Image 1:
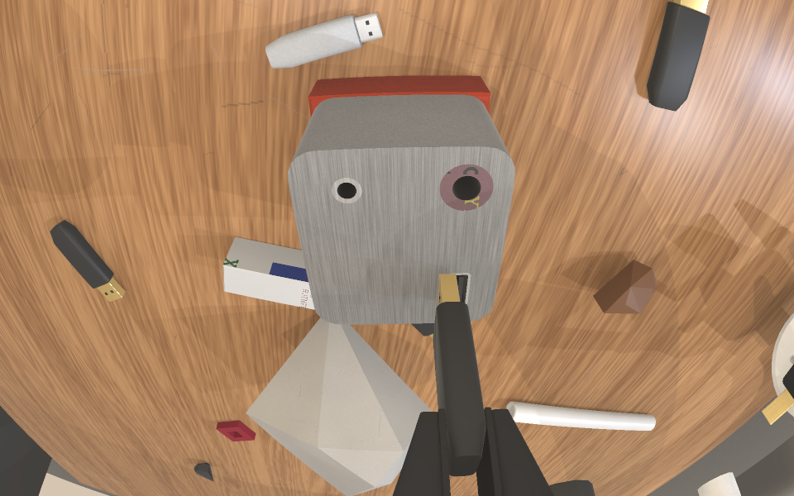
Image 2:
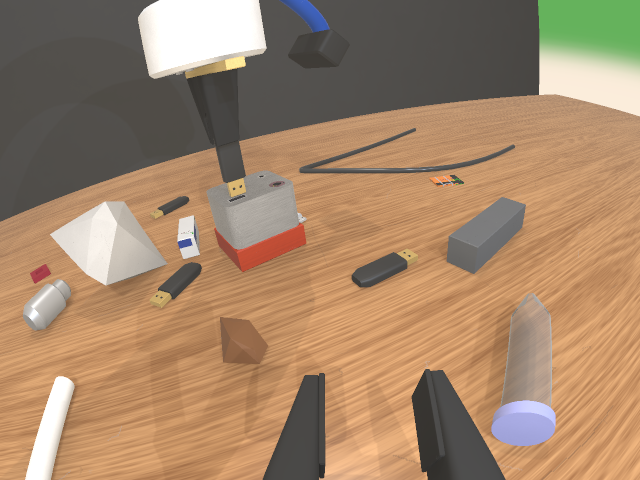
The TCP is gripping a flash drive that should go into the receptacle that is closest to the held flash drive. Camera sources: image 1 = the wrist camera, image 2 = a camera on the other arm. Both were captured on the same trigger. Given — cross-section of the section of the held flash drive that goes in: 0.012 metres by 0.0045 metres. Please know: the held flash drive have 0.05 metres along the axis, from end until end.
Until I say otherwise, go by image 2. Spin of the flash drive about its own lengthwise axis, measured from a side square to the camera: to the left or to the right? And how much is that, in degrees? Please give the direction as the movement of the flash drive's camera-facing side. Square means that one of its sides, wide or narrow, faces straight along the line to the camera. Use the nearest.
Unclear from this view: somewhere between 5 deg left and 25 deg right. I'd look again from closer, or from another side.
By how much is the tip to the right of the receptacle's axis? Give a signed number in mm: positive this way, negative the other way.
1.3
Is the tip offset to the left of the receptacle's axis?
no
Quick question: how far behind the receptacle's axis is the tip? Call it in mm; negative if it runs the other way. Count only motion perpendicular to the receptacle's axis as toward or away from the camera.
4.1
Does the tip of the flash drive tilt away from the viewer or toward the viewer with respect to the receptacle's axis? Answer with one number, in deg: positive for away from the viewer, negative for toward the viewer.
0
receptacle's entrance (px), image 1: [457, 291]
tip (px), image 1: [445, 289]
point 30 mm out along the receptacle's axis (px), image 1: [470, 382]
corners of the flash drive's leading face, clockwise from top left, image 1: [439, 273], [456, 273], [452, 304], [436, 304]
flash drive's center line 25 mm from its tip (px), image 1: [454, 365]
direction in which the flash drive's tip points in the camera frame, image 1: [0.00, -0.63, 0.77]
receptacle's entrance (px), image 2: [237, 198]
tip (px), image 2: [237, 194]
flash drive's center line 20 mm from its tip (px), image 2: [232, 168]
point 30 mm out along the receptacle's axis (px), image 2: [228, 159]
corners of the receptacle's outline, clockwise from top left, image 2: [228, 200], [243, 194], [246, 196], [230, 202]
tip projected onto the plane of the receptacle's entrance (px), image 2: [238, 195]
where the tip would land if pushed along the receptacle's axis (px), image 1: [445, 285]
